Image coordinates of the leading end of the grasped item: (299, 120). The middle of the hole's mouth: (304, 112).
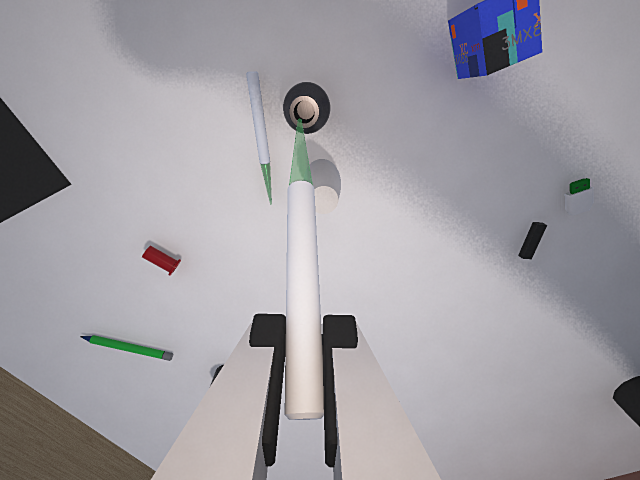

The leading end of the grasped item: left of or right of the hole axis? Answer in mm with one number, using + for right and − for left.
0
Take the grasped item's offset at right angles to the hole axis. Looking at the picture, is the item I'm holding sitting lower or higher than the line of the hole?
lower
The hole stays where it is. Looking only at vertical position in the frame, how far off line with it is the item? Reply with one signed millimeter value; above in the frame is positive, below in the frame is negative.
-1 mm
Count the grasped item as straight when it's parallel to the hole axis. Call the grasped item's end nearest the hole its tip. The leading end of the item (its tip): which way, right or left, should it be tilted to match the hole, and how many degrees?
Right, 2°
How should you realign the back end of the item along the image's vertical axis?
Tilt it up
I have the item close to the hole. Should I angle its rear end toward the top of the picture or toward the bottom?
Top
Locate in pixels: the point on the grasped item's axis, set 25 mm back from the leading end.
(300, 164)
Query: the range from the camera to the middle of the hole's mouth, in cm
18.0 cm
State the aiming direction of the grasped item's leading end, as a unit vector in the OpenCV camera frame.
[-0.03, -0.84, 0.53]
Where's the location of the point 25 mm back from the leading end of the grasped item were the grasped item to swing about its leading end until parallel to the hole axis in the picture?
(296, 125)
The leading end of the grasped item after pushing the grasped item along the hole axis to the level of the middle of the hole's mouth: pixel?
(304, 113)
